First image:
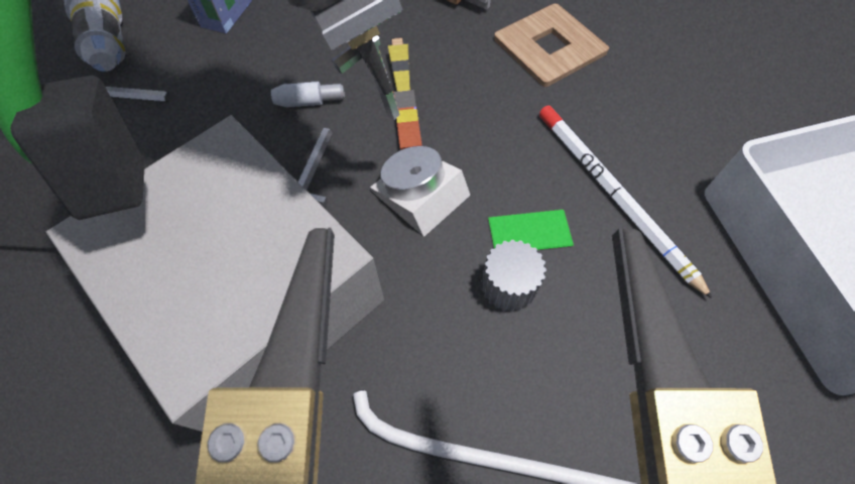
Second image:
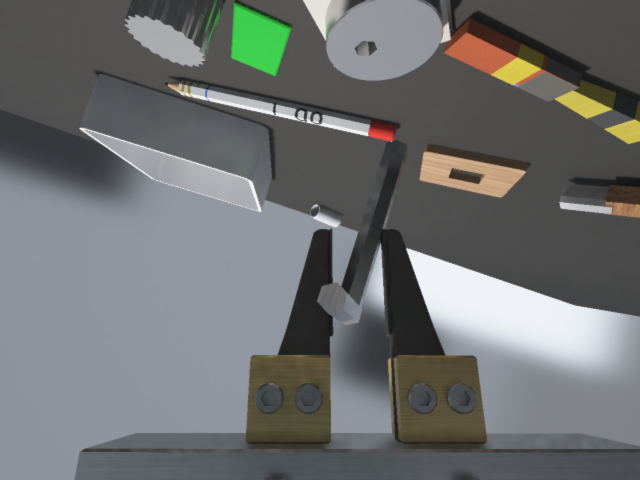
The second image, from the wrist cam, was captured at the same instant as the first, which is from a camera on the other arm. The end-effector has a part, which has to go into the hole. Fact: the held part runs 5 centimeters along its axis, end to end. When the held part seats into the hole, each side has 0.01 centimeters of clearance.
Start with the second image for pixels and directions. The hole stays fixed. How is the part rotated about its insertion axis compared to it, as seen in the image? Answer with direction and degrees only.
clockwise 7.4 degrees

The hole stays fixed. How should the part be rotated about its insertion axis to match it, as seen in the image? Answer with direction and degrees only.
counterclockwise 7.4 degrees

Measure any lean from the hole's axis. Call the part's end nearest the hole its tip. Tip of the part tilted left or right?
Right

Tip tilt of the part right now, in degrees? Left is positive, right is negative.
-19.9°

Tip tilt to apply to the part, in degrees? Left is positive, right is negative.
+19.9°

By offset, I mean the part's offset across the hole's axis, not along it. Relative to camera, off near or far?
Far

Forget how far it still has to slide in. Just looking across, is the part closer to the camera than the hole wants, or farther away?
farther away

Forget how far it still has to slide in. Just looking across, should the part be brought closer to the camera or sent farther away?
closer

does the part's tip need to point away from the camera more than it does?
no

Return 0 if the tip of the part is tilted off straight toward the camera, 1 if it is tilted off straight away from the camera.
1

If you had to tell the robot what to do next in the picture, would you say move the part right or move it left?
I'd say move it left.
